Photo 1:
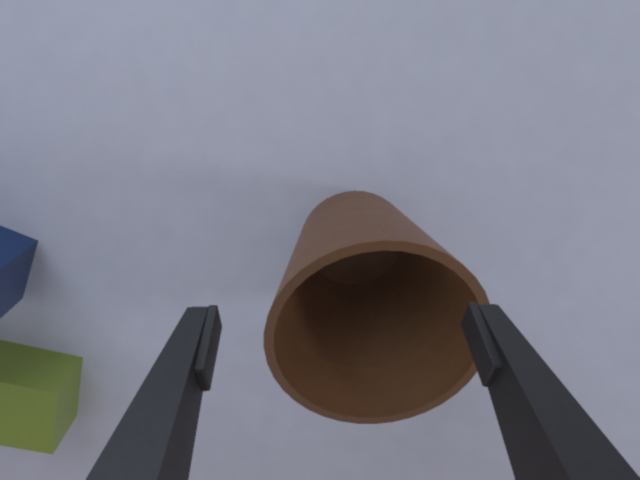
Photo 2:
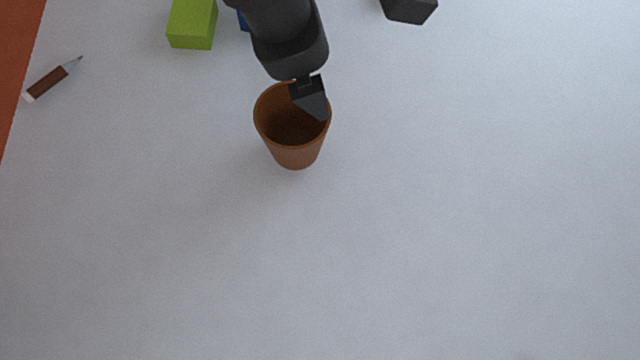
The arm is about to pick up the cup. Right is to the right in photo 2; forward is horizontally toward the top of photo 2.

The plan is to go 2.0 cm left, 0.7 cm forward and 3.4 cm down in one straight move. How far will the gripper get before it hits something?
All the way
